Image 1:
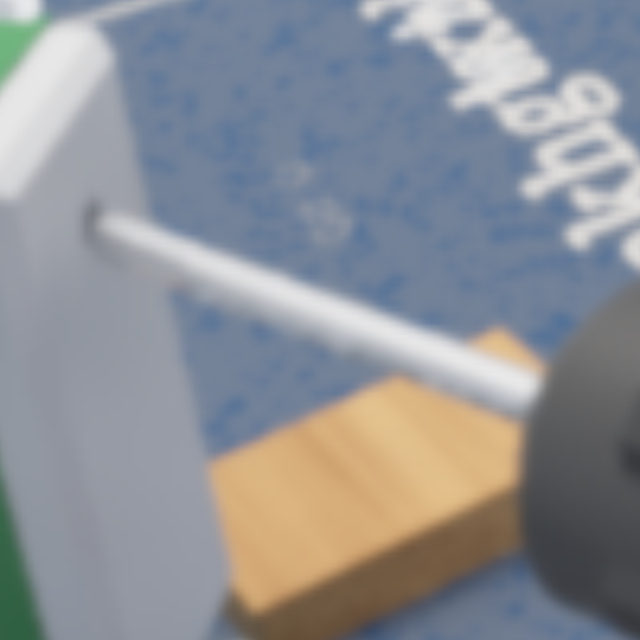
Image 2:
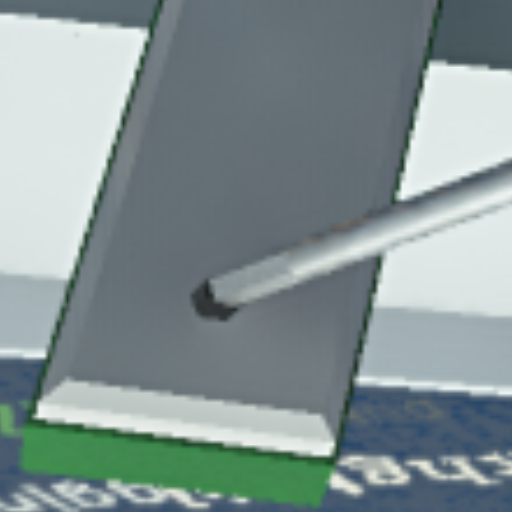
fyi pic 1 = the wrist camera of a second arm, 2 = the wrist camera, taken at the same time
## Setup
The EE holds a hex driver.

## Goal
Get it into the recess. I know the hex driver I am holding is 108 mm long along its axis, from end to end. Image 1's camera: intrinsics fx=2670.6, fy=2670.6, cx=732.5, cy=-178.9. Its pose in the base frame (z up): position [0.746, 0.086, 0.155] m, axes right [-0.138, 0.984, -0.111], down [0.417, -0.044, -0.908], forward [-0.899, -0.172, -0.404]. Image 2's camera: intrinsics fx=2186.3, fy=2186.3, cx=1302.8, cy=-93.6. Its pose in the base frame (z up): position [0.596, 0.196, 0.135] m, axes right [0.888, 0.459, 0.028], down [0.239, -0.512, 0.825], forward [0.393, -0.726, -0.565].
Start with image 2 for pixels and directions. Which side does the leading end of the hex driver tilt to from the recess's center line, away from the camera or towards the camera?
away

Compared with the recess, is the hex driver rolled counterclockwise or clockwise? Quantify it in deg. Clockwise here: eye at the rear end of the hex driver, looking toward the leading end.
Can't tell exactly from this view: probably between 22 degrees clockwise and 7 degrees counterclockwise. A closer look or another angle would help.

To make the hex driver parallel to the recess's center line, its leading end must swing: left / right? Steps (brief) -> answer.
Leading end at (226, 287)
30 mm back along its center line: (471, 196)
If it were straight, that would be at (268, 127)
The difference has a component of 216.8 px right
At about 14.46 px/mm, that's 216.8 / 14.46 = 15.0 mm
Its rear end leans asin(15.0 / 30) = 30° that way, so its leading end points left
So: right
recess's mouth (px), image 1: (93, 224)
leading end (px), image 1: (104, 235)
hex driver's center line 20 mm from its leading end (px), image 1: (298, 310)
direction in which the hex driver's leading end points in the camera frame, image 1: [-0.78, -0.15, 0.61]
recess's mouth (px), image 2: (217, 298)
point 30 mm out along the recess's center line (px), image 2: (258, 140)
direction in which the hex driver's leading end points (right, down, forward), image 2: [-0.84, 0.31, 0.44]
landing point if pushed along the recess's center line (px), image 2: (225, 291)
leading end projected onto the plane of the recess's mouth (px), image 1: (93, 236)
